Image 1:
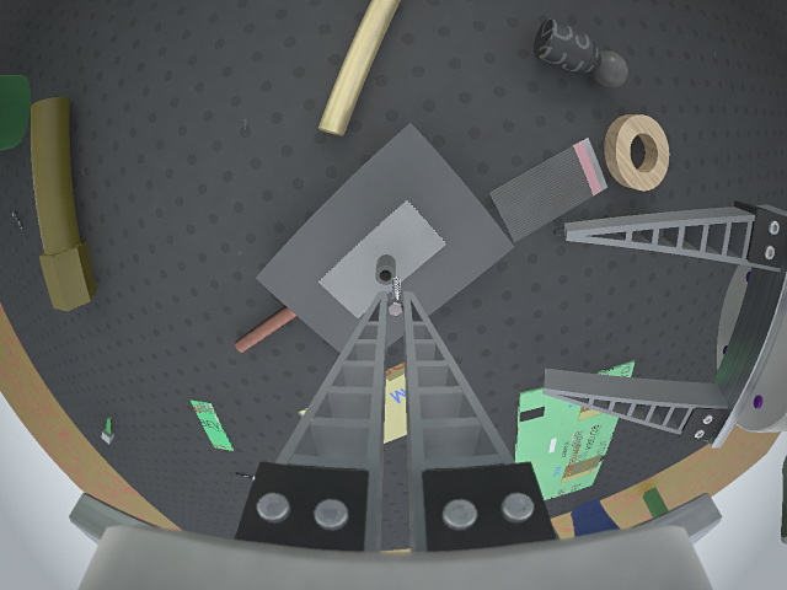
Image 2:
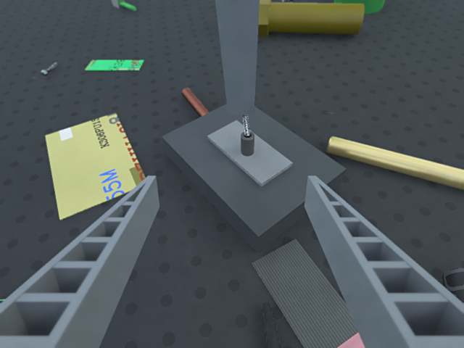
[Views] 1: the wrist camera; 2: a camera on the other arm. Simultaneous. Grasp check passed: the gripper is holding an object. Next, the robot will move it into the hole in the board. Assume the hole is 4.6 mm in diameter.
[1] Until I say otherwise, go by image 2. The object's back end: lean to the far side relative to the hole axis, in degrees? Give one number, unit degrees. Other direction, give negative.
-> 1
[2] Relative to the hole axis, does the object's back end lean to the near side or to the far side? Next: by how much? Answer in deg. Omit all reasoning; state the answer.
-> far side, 1 degree
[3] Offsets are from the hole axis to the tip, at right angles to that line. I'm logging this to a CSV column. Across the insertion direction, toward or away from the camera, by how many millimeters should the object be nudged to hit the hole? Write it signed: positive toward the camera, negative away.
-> -4.0
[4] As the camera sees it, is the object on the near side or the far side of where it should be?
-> the near side
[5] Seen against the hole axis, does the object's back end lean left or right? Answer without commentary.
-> left
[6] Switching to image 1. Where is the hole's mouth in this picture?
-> (385, 275)
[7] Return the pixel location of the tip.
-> (396, 280)
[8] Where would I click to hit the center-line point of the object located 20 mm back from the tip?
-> (395, 309)
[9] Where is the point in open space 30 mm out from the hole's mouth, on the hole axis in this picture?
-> (382, 314)
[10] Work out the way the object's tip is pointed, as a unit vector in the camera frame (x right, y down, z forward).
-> [0.02, -0.49, 0.87]
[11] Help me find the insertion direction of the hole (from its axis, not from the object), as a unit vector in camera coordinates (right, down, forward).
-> [0.00, -0.42, 0.91]
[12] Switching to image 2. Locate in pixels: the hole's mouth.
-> (247, 135)
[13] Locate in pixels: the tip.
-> (247, 134)
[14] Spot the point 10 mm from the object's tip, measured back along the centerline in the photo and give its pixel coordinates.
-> (245, 119)
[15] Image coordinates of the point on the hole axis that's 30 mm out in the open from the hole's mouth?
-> (247, 88)
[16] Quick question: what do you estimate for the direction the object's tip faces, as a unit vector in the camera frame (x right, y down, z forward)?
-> [0.11, 0.67, 0.74]
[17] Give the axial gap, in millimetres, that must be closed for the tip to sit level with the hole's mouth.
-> 4.2 mm
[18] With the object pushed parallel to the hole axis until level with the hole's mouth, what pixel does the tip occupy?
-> (247, 140)
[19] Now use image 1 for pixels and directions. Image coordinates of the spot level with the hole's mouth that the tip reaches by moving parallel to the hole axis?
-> (396, 275)
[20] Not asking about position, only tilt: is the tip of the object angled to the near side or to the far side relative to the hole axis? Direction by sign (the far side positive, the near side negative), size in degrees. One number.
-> -5
